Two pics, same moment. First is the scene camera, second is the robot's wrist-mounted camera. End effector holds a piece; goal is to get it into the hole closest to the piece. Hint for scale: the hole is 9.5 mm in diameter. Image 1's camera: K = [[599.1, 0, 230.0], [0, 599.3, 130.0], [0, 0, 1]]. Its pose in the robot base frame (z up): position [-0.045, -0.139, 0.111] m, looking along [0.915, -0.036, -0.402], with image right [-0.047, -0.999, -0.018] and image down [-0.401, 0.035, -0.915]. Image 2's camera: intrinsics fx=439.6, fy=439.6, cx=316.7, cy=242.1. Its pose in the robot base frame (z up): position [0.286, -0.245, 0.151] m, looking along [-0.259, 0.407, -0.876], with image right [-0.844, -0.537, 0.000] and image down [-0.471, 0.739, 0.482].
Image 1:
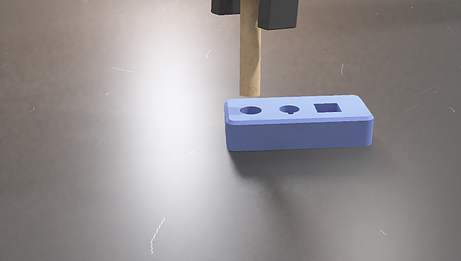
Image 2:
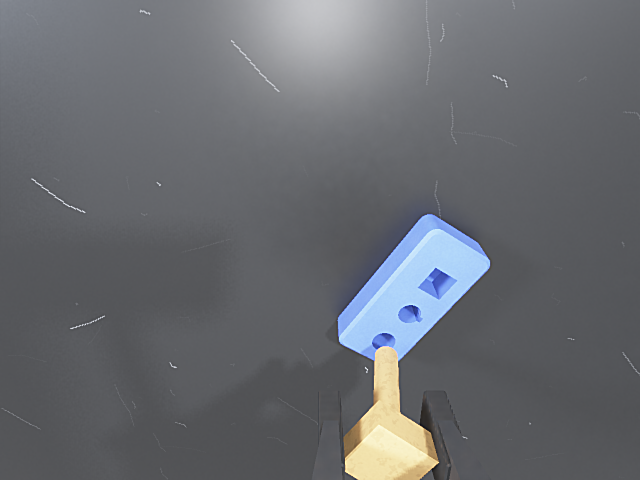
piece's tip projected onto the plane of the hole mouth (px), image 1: [249, 110]
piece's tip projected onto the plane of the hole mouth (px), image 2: [383, 343]
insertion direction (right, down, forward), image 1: [0.02, 0.92, 0.40]
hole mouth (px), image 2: [383, 342]

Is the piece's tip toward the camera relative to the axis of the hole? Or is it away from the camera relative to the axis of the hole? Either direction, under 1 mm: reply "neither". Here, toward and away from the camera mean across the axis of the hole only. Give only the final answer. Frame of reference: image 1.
neither
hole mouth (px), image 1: [250, 110]
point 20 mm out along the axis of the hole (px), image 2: [391, 379]

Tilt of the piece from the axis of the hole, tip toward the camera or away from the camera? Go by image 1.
toward

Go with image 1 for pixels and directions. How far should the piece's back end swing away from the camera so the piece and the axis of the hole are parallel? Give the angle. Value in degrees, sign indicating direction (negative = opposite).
-11
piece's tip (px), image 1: [249, 95]
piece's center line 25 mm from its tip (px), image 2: [386, 399]
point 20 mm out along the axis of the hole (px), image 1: [250, 66]
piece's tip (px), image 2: [386, 355]

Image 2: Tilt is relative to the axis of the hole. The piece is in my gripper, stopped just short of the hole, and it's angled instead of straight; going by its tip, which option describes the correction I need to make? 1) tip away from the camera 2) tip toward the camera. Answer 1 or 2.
2

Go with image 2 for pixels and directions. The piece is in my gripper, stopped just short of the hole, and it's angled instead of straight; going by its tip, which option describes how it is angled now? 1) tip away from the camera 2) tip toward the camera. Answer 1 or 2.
1
